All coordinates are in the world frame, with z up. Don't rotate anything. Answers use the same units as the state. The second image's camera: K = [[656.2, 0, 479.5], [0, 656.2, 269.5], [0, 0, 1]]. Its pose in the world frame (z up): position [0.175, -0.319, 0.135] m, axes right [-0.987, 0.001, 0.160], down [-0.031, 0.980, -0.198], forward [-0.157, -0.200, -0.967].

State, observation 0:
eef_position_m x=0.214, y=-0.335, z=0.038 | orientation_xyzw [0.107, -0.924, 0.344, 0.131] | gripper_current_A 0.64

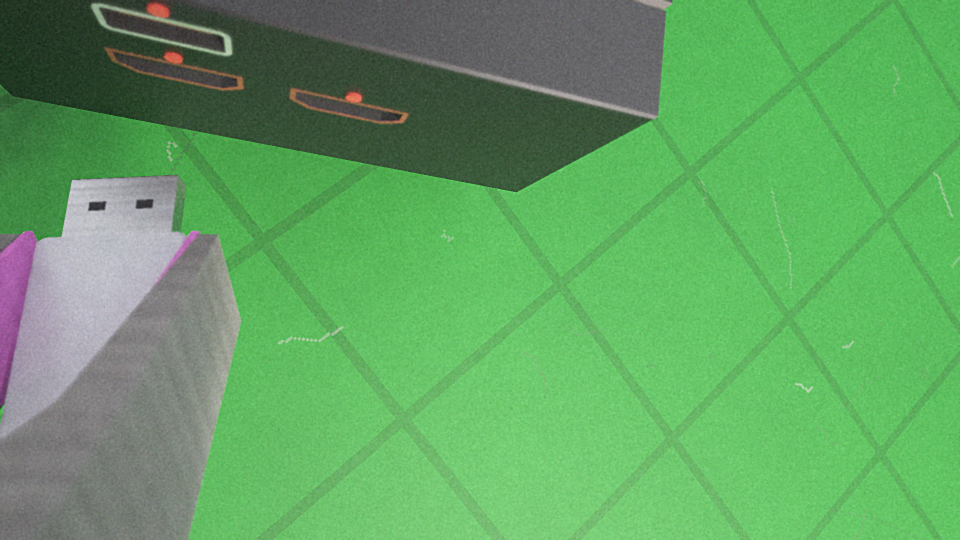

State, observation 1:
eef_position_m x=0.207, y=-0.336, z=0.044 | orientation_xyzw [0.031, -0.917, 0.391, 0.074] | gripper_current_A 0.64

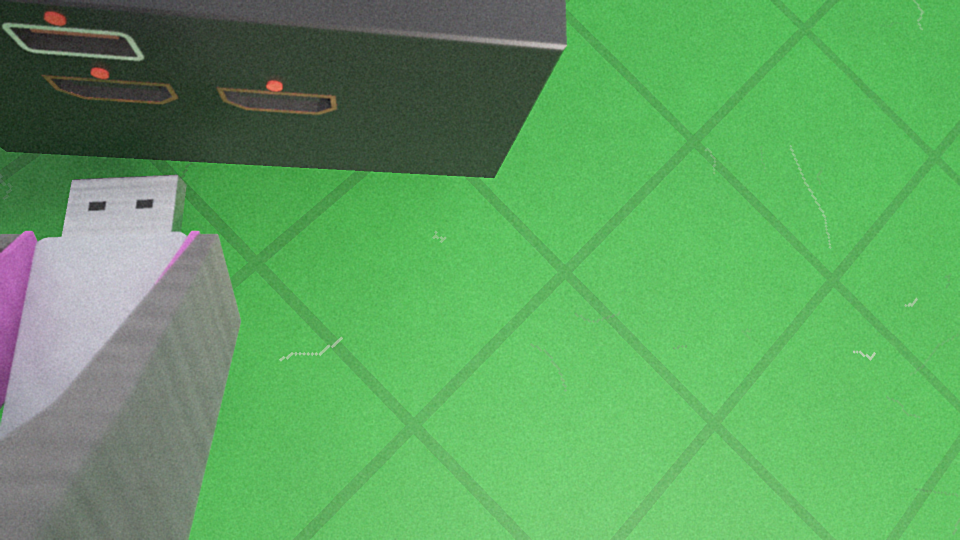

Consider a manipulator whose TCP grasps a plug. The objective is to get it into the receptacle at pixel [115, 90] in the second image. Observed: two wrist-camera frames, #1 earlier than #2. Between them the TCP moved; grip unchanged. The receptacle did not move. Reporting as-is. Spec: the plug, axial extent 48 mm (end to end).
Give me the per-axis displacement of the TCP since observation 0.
x=-0.007, y=-0.001, z=0.006

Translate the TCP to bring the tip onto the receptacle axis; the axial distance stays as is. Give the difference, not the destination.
x=0.004, y=0.000, z=0.000
